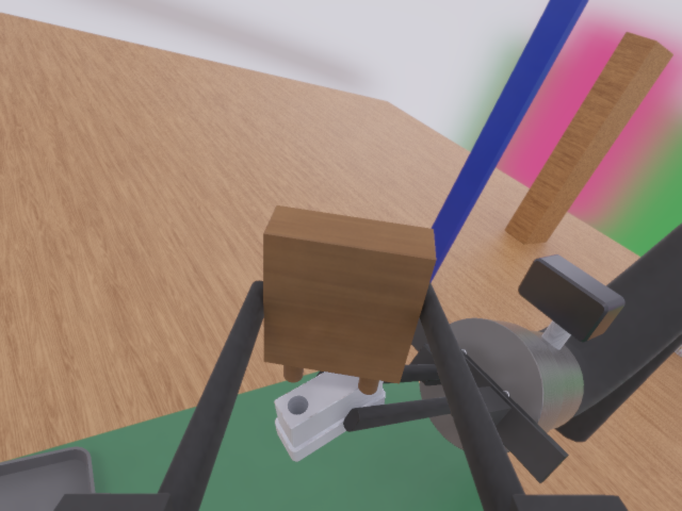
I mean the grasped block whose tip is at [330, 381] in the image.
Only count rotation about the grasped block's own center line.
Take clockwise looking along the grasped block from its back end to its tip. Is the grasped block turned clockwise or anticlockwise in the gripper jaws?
Clockwise
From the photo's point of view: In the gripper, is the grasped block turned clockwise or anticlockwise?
Clockwise
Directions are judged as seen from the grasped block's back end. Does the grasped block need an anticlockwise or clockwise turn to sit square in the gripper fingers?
Anticlockwise
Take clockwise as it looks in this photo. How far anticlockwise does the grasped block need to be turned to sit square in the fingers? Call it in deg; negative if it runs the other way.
+6.5
